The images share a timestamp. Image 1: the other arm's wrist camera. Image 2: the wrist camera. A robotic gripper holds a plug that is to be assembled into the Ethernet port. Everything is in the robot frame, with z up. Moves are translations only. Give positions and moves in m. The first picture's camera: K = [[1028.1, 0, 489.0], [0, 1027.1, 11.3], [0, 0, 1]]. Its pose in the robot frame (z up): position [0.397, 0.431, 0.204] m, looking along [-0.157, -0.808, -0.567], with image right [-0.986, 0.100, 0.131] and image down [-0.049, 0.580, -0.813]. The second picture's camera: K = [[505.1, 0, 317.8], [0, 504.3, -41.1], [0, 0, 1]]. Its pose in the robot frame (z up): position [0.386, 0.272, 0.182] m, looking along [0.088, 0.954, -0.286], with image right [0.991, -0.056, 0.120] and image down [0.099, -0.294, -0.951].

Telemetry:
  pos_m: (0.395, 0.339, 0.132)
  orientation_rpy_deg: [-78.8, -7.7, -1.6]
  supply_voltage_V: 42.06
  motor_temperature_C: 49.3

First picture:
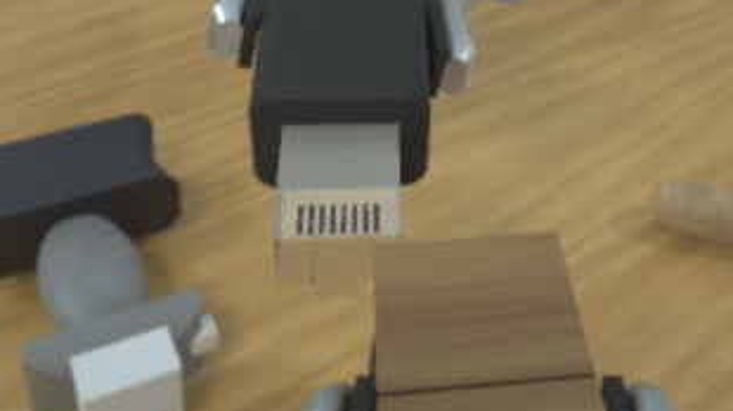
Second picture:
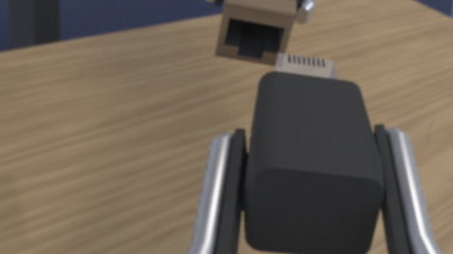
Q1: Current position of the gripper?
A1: (0.395, 0.339, 0.132)
